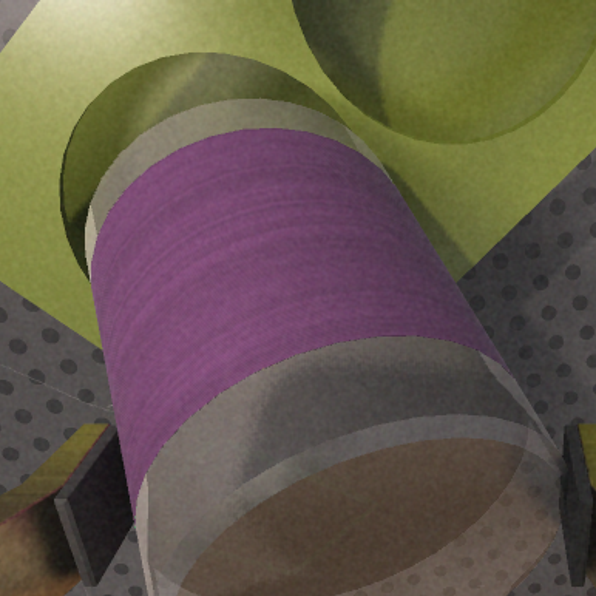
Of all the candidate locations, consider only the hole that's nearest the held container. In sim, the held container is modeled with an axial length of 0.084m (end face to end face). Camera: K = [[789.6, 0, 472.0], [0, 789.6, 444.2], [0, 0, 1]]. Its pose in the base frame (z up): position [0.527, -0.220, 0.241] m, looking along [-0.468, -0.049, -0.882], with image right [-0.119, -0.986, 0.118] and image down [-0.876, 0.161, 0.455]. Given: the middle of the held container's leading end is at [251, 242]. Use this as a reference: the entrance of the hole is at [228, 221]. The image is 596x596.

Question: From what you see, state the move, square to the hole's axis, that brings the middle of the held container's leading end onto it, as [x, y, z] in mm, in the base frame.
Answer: [1.7, 4.9, 0.5]
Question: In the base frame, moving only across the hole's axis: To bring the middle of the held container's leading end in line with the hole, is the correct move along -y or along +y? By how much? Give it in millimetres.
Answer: +y, 4.9 mm
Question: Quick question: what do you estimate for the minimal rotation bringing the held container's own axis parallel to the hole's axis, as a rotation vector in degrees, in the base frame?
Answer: [-10, 19, 0]
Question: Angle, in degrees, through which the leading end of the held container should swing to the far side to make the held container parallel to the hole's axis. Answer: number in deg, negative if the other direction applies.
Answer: 14
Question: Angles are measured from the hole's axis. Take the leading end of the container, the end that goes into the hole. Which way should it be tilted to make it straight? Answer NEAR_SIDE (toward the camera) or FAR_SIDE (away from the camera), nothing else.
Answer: FAR_SIDE
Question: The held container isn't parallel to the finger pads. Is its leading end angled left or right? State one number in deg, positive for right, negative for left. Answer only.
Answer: -23
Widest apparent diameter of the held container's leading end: 291 px
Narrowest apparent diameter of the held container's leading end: 244 px
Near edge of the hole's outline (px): [246, 57]
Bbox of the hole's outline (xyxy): [60, 53, 379, 359]
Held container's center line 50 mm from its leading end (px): [319, 414]
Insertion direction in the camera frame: [-0.20, -0.53, 0.82]
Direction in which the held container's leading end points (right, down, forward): [-0.39, -0.72, 0.57]
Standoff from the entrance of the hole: 11.7 mm
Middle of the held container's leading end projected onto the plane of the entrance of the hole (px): [252, 225]
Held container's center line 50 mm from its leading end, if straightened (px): [243, 347]
